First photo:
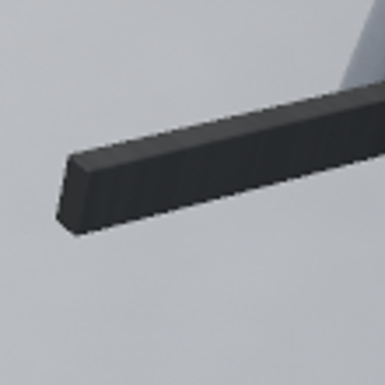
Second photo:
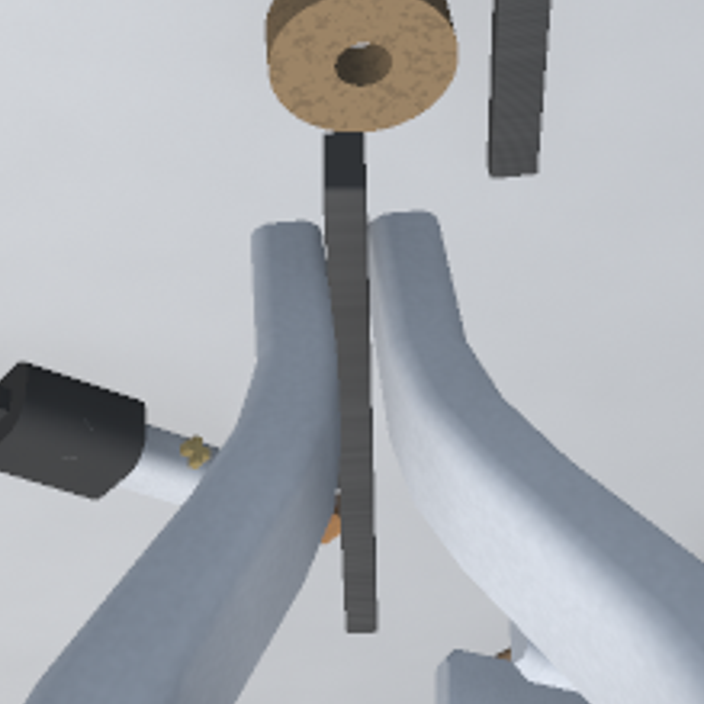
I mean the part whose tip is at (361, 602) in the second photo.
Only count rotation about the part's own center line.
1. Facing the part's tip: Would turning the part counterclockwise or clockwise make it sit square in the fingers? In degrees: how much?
clockwise, 5°
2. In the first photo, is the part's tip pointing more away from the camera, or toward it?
toward
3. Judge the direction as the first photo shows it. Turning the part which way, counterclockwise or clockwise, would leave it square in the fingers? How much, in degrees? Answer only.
clockwise, 5°
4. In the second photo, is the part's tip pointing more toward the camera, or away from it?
away
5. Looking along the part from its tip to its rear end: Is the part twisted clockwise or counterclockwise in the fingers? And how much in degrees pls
counterclockwise, 5°
